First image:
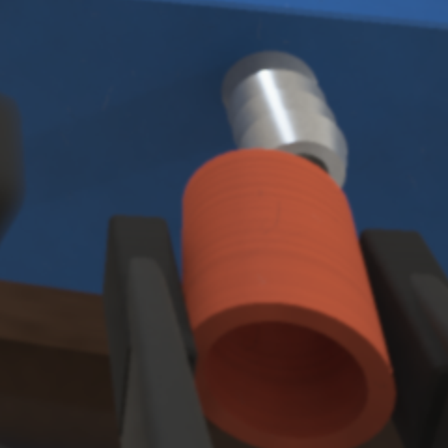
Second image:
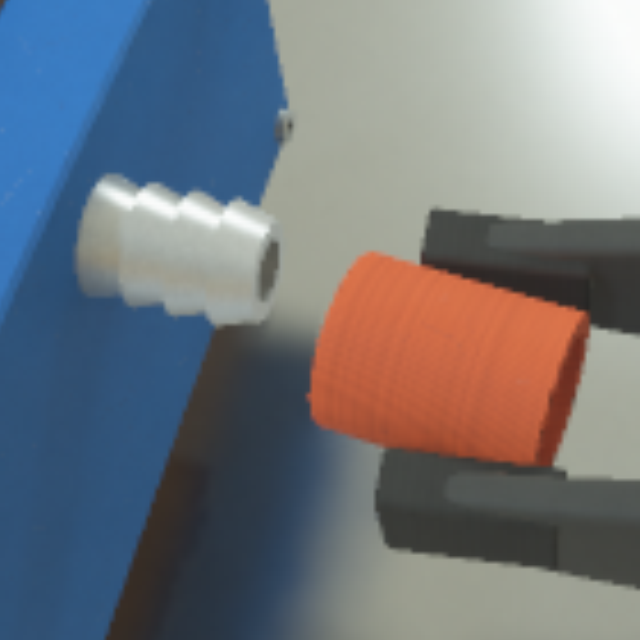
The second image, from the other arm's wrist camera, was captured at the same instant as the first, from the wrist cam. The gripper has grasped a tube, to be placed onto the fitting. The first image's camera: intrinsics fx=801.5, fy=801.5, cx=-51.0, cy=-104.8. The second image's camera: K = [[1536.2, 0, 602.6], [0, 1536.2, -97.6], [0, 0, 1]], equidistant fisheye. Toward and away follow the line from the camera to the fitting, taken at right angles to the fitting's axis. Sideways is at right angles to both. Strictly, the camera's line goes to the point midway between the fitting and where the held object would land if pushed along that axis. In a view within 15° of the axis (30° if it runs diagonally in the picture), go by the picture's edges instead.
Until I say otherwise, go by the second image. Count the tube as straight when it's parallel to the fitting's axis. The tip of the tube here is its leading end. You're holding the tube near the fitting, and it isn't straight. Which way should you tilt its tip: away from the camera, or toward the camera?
toward
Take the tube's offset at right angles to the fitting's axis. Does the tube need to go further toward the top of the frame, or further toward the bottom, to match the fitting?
Further toward the top
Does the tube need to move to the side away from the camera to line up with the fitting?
Yes
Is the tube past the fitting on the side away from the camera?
No
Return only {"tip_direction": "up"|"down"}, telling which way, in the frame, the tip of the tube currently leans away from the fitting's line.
{"tip_direction": "up"}
